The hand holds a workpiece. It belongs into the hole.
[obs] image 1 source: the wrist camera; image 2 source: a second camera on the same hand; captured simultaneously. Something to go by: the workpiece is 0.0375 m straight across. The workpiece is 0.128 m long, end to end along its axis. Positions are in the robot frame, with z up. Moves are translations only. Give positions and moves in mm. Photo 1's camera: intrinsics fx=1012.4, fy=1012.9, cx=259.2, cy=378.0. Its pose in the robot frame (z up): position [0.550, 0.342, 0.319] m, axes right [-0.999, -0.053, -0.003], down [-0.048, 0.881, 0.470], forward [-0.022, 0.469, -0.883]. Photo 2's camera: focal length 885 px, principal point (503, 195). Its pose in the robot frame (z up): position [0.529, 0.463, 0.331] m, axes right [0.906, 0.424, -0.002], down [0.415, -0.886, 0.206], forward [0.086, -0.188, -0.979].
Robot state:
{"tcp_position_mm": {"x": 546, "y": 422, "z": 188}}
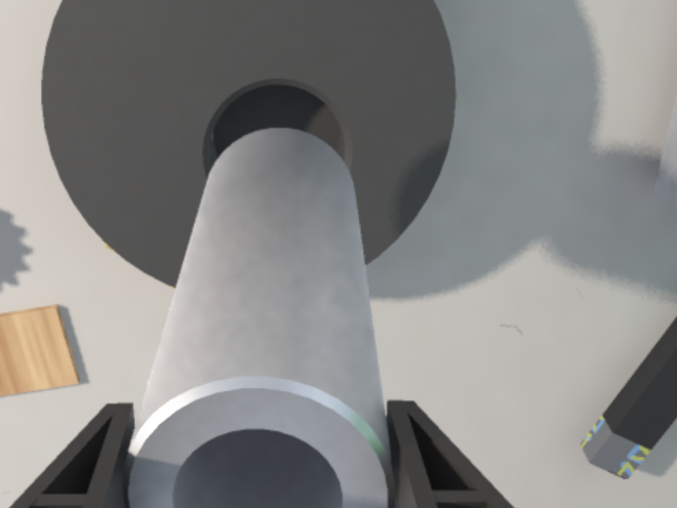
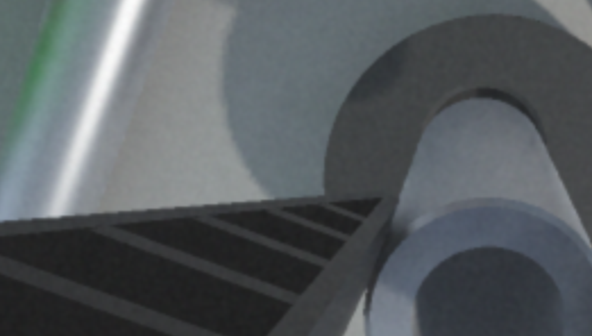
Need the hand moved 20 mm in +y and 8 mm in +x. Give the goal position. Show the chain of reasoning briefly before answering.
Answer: Now at {"x": 546, "y": 422, "z": 188}
Move by {"x": 8, "y": 20, "z": 0}
x: 546 + 8 = 554
y: 422 + 20 = 442
z: 188 + 0 = 188
Final answer: {"x": 554, "y": 442, "z": 188}
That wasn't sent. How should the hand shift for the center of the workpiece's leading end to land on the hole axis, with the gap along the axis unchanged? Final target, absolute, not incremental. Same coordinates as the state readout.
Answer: {"x": 546, "y": 421, "z": 188}
